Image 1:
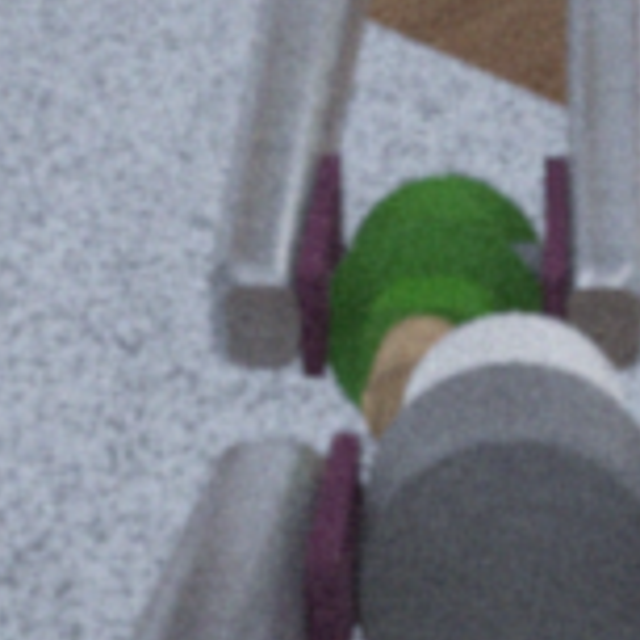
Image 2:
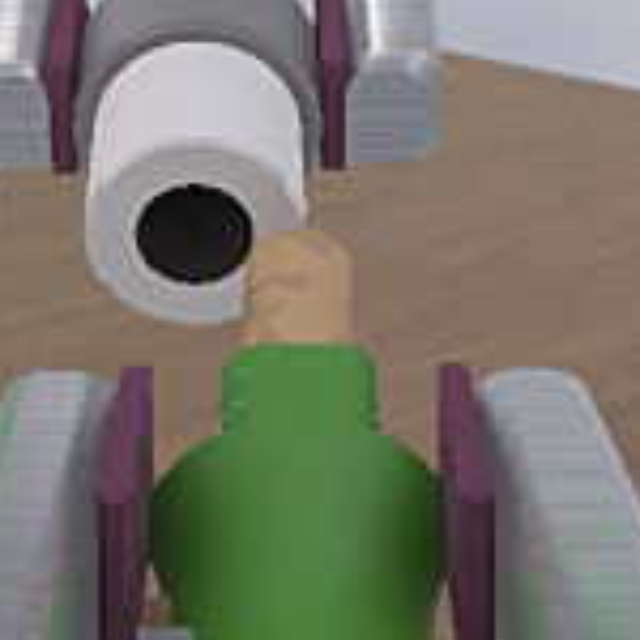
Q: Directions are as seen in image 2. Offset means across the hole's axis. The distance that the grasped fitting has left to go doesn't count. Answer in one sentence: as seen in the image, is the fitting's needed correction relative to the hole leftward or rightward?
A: Its needed correction is leftward.

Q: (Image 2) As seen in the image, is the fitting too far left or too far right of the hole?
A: Too far right

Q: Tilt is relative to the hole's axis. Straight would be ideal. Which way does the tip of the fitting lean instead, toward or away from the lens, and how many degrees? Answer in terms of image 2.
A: Toward the lens, 5°

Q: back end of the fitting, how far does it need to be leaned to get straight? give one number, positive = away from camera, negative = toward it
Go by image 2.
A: -5°

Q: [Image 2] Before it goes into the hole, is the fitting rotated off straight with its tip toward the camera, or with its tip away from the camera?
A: It's rotated with its tip toward the camera.
